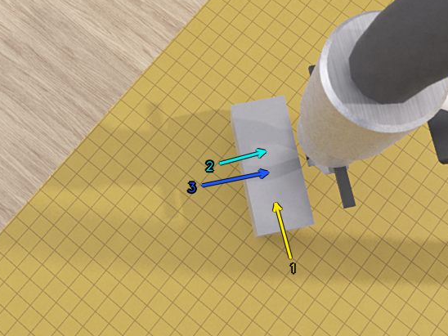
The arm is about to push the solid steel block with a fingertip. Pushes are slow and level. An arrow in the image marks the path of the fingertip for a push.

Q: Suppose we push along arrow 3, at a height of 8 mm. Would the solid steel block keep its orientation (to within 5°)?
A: Yes
